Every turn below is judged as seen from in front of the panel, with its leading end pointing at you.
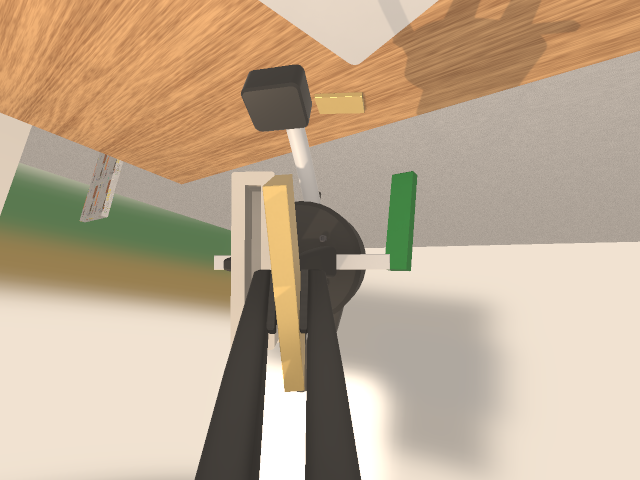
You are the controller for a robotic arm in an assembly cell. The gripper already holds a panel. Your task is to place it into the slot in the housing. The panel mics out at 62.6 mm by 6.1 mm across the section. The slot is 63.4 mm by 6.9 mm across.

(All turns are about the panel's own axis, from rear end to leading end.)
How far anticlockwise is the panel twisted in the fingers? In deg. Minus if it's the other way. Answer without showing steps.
-3
